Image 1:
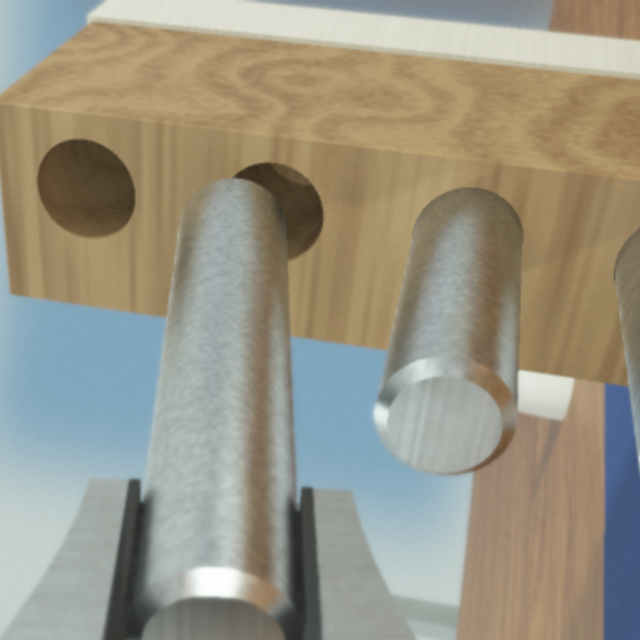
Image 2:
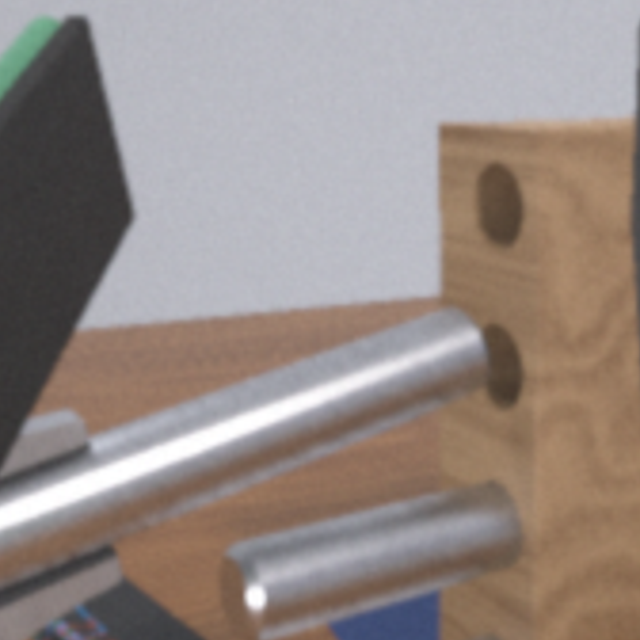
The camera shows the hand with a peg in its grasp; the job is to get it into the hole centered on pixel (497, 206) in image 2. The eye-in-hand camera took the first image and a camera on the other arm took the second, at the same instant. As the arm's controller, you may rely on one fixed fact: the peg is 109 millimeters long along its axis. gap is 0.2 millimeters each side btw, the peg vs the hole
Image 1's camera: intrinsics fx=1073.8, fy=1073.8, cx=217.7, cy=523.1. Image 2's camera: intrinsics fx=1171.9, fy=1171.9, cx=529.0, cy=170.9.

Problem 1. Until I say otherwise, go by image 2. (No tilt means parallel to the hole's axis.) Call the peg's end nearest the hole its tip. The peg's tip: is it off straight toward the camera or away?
Toward, by 4°.

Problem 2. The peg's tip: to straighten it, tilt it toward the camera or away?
Away, by 4°.

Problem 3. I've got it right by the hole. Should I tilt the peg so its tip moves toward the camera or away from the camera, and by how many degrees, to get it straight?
Tip away from the camera, 4°

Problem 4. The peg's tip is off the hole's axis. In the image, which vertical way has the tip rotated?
Up

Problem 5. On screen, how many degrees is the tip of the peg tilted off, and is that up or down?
11°, up

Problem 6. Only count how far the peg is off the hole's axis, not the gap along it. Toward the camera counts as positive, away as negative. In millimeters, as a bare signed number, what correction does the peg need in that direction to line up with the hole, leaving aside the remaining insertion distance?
6.3

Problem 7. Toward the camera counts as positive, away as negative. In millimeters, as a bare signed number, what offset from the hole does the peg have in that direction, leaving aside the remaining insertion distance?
-6.3

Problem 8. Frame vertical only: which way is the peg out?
Toward the bottom

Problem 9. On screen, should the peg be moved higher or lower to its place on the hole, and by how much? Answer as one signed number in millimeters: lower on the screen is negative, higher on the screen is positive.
+31.1 mm

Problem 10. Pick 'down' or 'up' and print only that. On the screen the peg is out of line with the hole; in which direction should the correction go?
up
